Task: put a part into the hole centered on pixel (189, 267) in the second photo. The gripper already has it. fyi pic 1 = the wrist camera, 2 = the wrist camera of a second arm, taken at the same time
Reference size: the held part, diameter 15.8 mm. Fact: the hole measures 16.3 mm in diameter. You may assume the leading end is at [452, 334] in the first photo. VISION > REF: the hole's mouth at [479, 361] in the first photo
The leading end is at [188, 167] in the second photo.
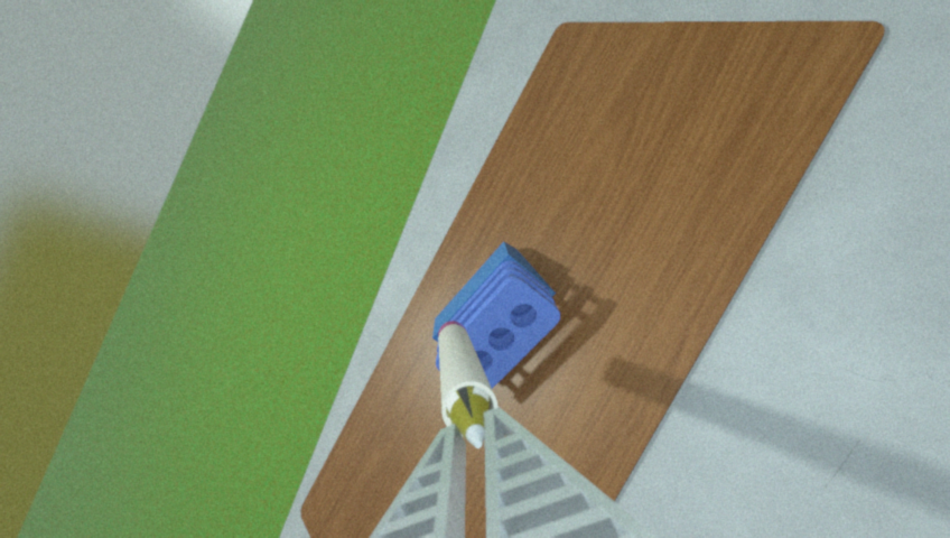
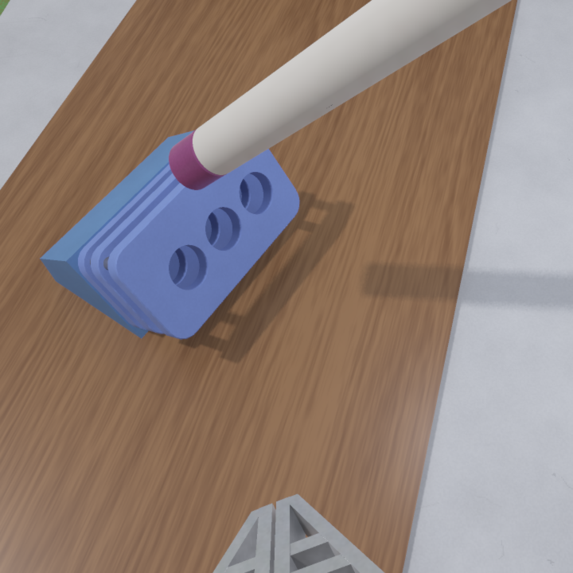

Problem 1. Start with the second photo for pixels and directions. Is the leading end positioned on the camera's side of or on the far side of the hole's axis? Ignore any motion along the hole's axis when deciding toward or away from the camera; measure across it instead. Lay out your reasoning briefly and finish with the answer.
The second photo: leading end at [188, 167], hole at [189, 267]
The first photo: leading end at [452, 334], hole at [479, 361]
Let g be the gap along the axis, d the offset away from the second photo's camera, and s the offset downward in the second photo
s ≈ -33.3 mm
In the second photo it looks -2.8 mm out along the axis: 0.5 g + 0.85 d + 0.13 s = -2.8
In the first photo it looks -15.6 mm out along the axis: 0.54 g - 0.09 d + 0.84 s = -15.6
Solving: g = 21.1 mm, d = -10.6 mm
Final answer: Camera's side
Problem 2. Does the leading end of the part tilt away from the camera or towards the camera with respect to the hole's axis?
Towards
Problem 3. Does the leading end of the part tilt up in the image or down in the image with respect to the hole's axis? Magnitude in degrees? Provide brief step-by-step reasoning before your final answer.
Leading end at [188, 167]
50 mm back along its center line: [299, 93]
If it were straight, that would be at [289, 150]
The difference has a component of 60.9 px up in the image
At about 4.02 px/mm, that's 60.9 / 4.02 = 15.1 mm
Its back end leans asin(15.1 / 50) = 18° that way, so its leading end points down in the image
Final answer: 18 deg down
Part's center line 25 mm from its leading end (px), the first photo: [454, 344]
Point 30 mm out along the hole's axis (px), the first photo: [482, 391]
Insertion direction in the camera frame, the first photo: [-0.03, -0.35, 0.94]
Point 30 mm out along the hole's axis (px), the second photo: [236, 271]
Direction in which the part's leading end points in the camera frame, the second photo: [-0.68, 0.25, 0.69]
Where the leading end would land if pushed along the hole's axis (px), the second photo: [157, 172]
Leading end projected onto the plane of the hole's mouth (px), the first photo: [453, 317]
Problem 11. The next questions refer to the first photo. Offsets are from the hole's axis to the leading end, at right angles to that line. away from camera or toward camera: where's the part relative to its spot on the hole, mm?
toward camera, 31.3 mm
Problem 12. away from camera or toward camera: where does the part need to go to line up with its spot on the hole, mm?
away from camera, 31.3 mm
